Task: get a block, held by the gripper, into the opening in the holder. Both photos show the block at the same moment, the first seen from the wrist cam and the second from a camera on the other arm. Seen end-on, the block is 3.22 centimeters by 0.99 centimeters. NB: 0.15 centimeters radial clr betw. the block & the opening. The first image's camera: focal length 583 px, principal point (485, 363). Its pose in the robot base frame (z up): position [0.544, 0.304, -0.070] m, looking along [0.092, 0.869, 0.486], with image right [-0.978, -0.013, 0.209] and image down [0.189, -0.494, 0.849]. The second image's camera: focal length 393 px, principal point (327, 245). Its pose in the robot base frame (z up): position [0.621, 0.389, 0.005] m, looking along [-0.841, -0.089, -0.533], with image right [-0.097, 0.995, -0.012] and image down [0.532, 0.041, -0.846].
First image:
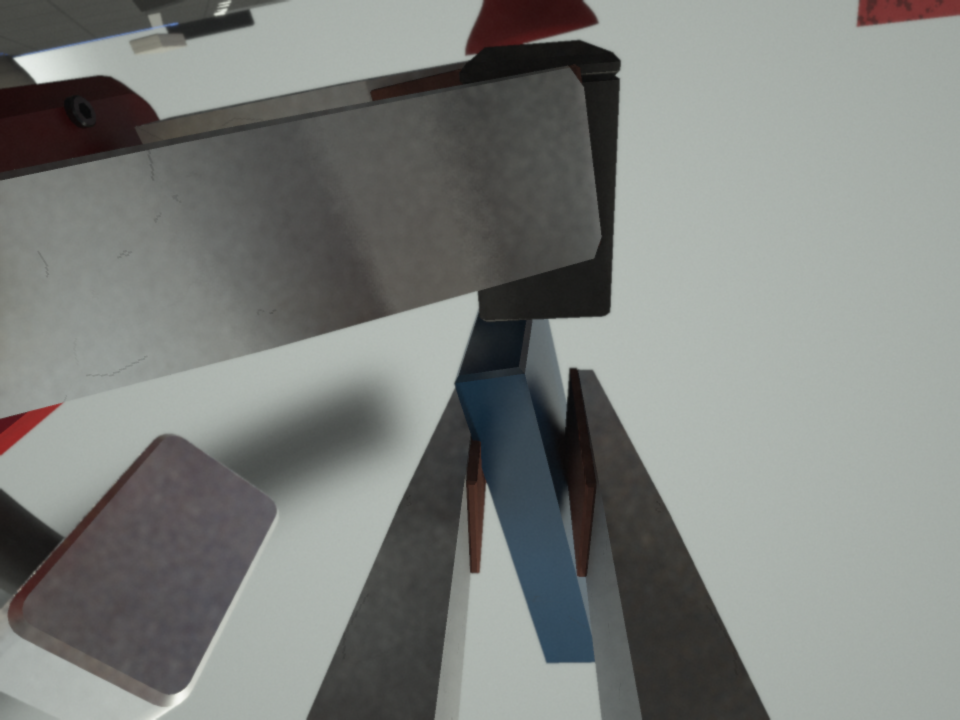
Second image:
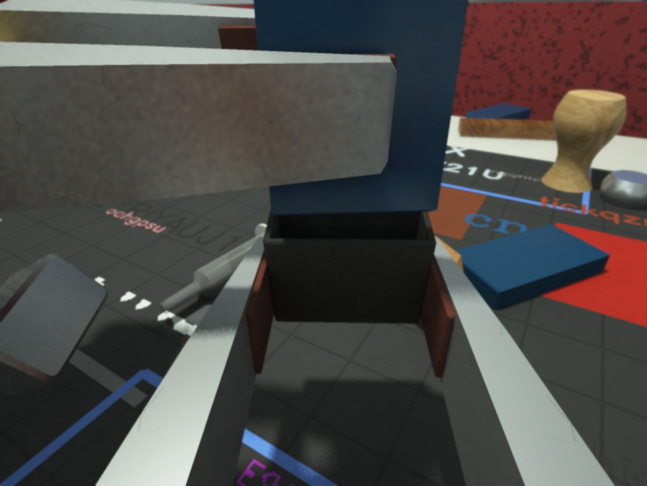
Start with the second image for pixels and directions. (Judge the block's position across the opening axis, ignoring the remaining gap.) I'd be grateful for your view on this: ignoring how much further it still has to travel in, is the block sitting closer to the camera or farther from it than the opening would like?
closer
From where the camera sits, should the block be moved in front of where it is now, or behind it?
behind
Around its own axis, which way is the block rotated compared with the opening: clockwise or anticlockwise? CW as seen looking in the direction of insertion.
Anticlockwise
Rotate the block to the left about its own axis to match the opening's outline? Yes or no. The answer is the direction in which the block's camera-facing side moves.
Yes
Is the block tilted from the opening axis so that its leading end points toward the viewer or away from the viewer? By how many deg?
10 degrees toward
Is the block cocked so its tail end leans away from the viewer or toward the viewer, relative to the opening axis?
Away
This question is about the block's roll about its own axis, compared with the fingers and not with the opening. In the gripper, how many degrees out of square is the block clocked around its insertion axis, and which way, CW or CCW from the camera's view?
5° CCW
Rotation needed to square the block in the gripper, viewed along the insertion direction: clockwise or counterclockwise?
Clockwise
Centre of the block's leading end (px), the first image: (501, 318)
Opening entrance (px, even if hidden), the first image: (540, 262)
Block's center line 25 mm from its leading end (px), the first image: (533, 442)
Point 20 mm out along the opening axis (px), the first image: (542, 378)
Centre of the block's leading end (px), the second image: (352, 204)
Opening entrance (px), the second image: (348, 221)
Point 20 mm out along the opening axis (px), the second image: (351, 140)
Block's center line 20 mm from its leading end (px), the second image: (355, 102)
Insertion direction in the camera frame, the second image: [0.01, 0.76, 0.65]
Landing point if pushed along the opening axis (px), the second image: (351, 238)
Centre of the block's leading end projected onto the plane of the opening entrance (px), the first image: (497, 263)
